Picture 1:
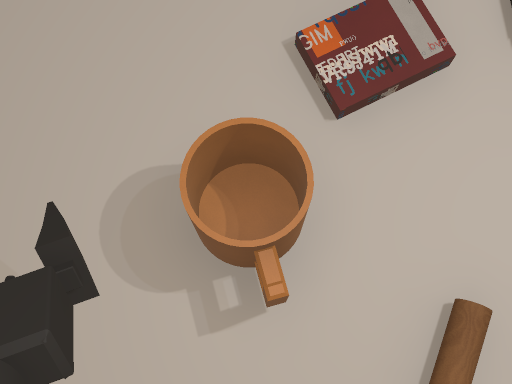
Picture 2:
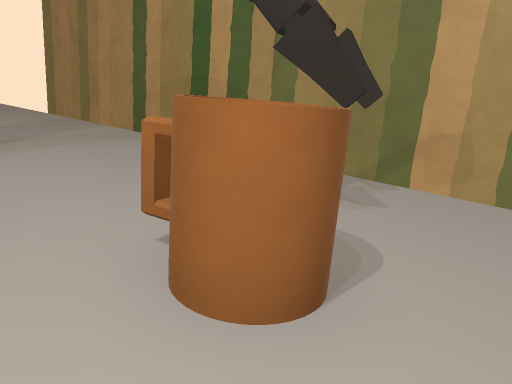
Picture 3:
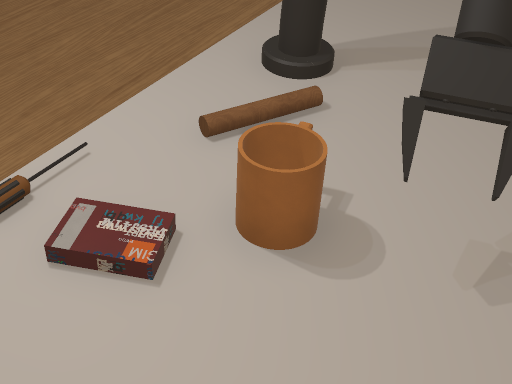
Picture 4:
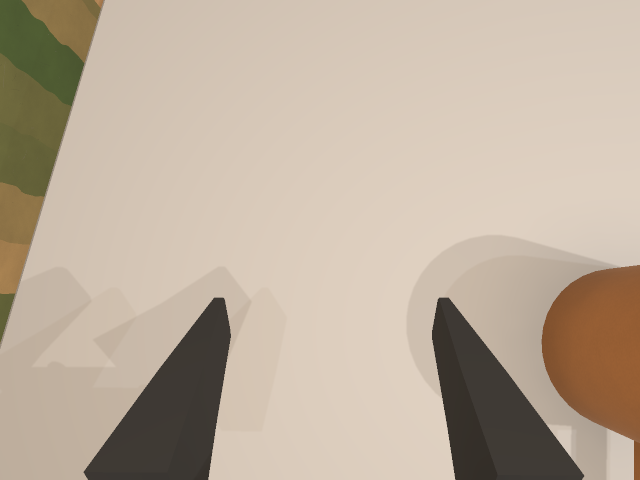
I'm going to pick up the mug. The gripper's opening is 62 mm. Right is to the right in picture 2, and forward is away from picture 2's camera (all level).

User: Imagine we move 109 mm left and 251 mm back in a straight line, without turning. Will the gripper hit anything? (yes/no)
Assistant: yes
